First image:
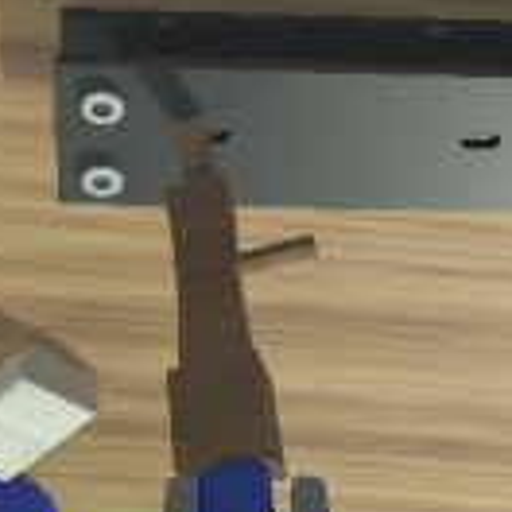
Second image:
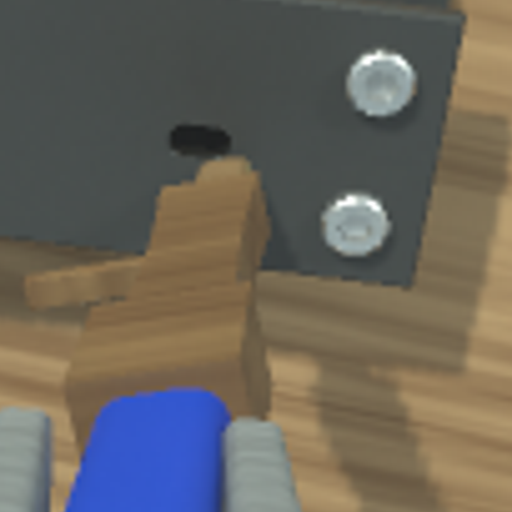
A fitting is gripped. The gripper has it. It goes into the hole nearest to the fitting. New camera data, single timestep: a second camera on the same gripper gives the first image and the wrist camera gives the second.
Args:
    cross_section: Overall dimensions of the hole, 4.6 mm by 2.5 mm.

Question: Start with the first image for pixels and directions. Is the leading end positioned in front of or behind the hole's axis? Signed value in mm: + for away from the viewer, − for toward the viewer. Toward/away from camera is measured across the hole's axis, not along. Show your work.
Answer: The first image: leading end at (192, 134), hole at (209, 135)
The second image: leading end at (224, 171), hole at (199, 142)
Let g be the gap along the axis, d the offset away from the first image's camera, and s the offset to the right in the first image
s ≈ -2.0 mm
In the first image it looks -0.2 mm out along the axis: 0.67 g + 0.74 d + 0.01 s = -0.2
In the second image it looks 2.0 mm out along the axis: 0.39 g - 0.92 d + 0.02 s = 2.0
Solving: g = 1.5 mm, d = -1.6 mm
Final answer: -1.6

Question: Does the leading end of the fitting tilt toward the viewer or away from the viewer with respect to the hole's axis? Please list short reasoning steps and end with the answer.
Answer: If it were straight, the fitting would be seen about 42° from end-on
It's seen about 48° from end-on
Its tail end leans 48 - 42 = 6° away from the viewer, so its leading end points toward the viewer
Final answer: toward

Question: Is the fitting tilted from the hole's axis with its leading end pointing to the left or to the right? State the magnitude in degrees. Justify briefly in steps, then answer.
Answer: Leading end at (192, 134)
30 mm back along its center line: (218, 357)
If it were straight, that would be at (197, 341)
The difference has a component of 20.1 px to the right
At about 10.15 px/mm, that's 20.1 / 10.15 = 2.0 mm
Its tail end leans asin(2.0 / 30) = 4° that way, so its leading end points to the left
Final answer: 4° left

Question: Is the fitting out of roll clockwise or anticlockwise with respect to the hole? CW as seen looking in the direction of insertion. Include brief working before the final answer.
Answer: Across its leading end, its midline runs from (176, 138) to (209, 129)
Matched to the hole, that would run from (175, 134) to (209, 133)
So it's rolled about 19° anticlockwise
Final answer: anticlockwise
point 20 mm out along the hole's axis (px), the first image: (214, 262)
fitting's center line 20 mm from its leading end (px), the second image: (201, 267)
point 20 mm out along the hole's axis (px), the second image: (191, 262)
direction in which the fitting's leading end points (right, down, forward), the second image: [0.11, -0.31, 0.94]
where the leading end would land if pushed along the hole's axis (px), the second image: (225, 163)
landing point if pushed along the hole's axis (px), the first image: (192, 125)

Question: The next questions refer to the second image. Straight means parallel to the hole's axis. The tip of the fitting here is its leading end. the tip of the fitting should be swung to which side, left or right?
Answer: left

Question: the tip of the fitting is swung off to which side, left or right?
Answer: right

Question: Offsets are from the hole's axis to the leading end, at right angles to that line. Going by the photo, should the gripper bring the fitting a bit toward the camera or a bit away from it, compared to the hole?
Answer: A bit toward the camera, 1.6 mm.

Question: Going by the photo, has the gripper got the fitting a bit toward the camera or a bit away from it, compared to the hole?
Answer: A bit away from the camera, 1.6 mm.
